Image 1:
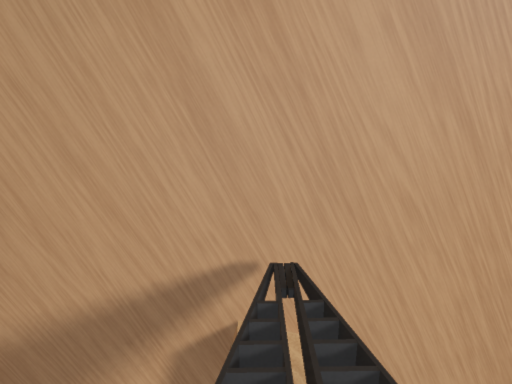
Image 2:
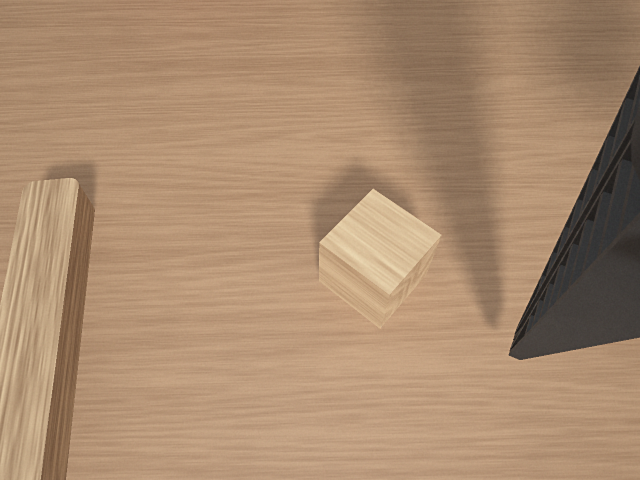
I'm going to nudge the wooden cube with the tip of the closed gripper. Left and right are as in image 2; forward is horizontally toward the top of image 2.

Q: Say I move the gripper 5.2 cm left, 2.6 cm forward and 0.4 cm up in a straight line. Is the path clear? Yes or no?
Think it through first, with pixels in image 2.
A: Path of the gripper's tip: [518, 343] to [368, 273]
Height above the table: 1.5 cm to 1.9 cm
After 3.9 cm, a finger hits the wooden cube at [422, 256].
Answer: No
